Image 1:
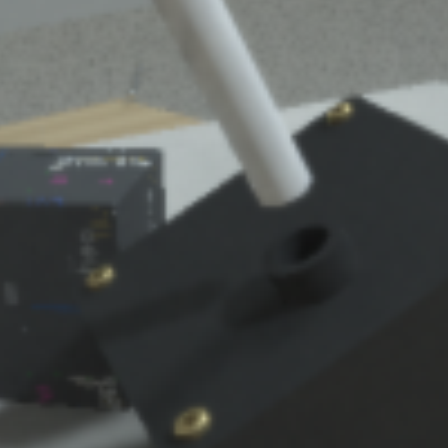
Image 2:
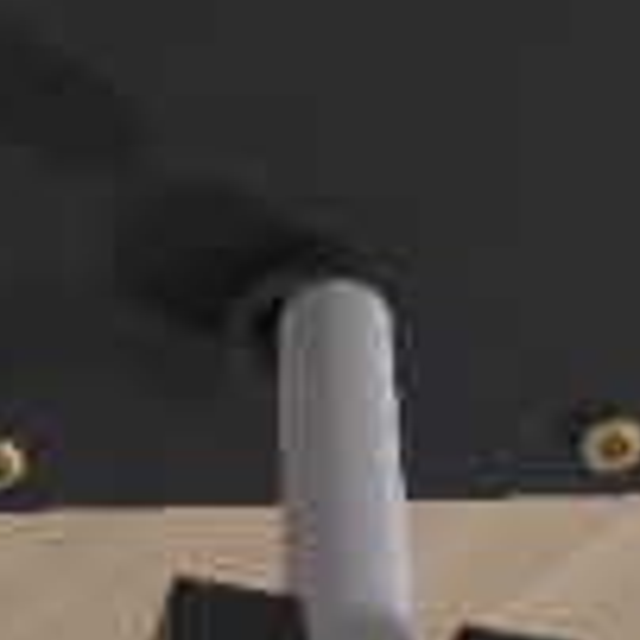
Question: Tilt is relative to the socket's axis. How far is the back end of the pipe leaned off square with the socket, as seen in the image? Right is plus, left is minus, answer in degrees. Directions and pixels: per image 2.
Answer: 3°

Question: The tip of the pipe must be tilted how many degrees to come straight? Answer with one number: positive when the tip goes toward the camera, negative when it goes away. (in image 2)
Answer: -3°

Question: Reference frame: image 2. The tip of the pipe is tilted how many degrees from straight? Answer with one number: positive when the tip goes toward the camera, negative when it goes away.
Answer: +3°

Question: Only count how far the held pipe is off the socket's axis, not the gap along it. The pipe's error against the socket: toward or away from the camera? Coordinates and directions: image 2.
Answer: Toward

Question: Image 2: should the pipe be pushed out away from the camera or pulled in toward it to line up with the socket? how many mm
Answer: pushed out away from the camera, 5.1 mm

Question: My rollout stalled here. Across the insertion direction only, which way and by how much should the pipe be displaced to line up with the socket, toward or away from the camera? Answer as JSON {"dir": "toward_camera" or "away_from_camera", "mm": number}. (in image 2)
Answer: {"dir": "away_from_camera", "mm": 5.1}

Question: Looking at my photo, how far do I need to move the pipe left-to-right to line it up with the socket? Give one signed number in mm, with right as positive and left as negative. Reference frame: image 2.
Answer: -2.3 mm
